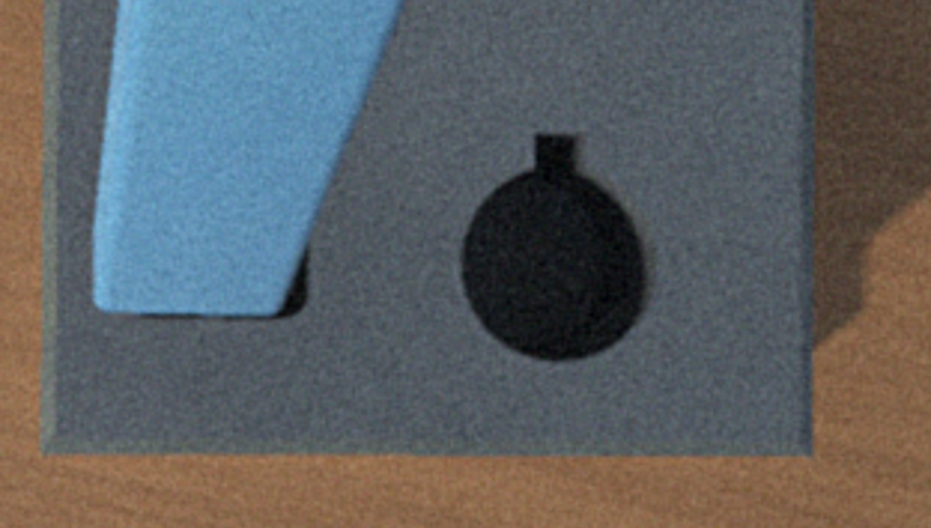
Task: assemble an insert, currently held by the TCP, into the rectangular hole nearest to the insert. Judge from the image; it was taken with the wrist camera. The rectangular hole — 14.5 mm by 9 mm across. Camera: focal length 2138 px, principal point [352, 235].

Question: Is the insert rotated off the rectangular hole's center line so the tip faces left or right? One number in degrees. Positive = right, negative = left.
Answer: -7

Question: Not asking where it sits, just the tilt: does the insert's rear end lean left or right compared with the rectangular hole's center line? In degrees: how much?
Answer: 7° right

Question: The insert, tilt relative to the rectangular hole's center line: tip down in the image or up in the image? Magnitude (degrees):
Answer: 18° down

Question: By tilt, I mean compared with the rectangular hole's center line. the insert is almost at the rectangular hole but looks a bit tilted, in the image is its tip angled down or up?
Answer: its tip is angled down.
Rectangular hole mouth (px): [218, 261]
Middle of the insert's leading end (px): [189, 262]
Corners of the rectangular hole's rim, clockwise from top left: [127, 204], [309, 205], [308, 318], [126, 317]
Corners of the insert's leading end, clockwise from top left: [94, 208], [282, 213], [283, 315], [93, 311]
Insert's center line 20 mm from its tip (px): [215, 156]
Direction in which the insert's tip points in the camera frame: [-0.15, 0.32, 0.94]

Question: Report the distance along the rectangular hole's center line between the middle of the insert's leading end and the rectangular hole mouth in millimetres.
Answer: Can't tell exactly from nearly end-on: about 15 to 33 mm. A side view would help.
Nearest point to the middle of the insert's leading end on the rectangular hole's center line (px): [202, 262]
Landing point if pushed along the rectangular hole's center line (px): [206, 260]
